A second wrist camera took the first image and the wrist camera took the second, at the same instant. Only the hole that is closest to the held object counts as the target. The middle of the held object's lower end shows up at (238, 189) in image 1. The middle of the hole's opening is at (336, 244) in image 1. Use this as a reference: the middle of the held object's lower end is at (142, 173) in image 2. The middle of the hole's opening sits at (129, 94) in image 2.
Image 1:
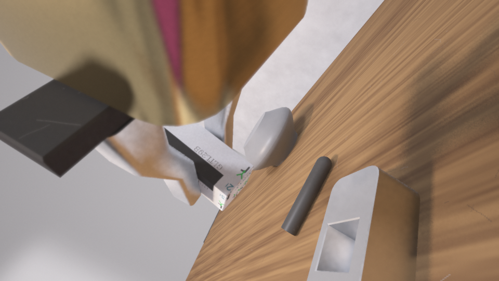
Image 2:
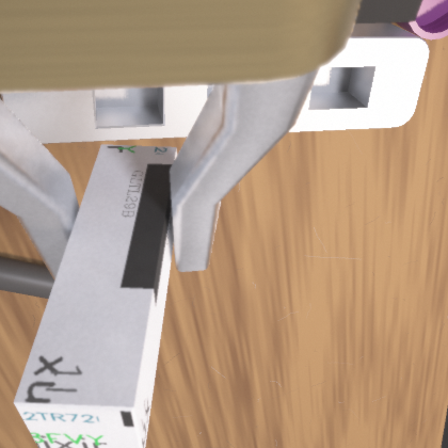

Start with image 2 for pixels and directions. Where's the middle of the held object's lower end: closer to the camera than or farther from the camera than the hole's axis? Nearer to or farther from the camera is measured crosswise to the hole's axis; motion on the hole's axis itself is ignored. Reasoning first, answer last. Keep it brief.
Image 2: tip at (142, 173), hole at (129, 94)
Image 1: tip at (238, 189), hole at (336, 244)
Let g be the gap along the axis, d the offset away from image 2's camera, and s the offset to the right in image 2
s ≈ -0.3 mm
In image 2 it looks 20.6 mm out along the axis: 0.35 g + 0.94 d = 20.6
In image 1 it looks 46.4 mm out along the axis: 0.85 g + 0.46 d - 0.25 s = 46.4
Solving: g = 53.4 mm, d = 2.0 mm
So: Farther

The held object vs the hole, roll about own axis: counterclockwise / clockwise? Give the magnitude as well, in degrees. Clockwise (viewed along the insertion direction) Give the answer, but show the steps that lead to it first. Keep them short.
Across its tip, its midline runs from (108, 172) to (176, 174)
Matched to the hole, that would run from (108, 170) to (176, 175)
So it's rolled about 3° counterclockwise
So: Counterclockwise, 3°

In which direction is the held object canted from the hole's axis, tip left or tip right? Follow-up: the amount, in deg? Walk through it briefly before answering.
Tip at (142, 173)
50 mm back along its center line: (103, 342)
If it were straight, that would be at (165, 304)
The difference has a component of 70.4 px left
At about 5.45 px/mm, that's 70.4 / 5.45 = 12.9 mm
Its rear end leans asin(12.9 / 50) = 15° that way, so its tip points right
So: Right, 15°

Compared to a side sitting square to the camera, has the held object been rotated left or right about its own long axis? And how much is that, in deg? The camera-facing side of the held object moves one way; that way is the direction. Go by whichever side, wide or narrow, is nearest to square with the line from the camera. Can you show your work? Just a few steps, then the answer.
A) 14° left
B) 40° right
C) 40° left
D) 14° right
Across its tip, its midline runs from (108, 172) to (176, 174)
Square to the camera, that would run from (108, 165) to (175, 180)
So it's rolled about 14° left
So: A

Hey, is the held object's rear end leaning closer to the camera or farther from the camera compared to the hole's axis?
Farther

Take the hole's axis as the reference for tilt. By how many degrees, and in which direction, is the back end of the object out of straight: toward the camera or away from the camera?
11°, away from the camera
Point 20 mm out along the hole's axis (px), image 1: (300, 224)
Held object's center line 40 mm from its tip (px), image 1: (175, 138)
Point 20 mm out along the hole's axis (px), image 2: (133, 116)
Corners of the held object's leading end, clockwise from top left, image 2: (103, 144), (175, 147), (177, 199), (112, 196)
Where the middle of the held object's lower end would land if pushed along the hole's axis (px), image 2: (129, 100)
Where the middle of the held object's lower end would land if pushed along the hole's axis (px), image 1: (333, 245)

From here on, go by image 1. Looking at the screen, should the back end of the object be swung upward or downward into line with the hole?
downward

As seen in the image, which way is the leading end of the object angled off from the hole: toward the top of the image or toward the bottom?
bottom

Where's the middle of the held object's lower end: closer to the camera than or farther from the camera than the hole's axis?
Farther
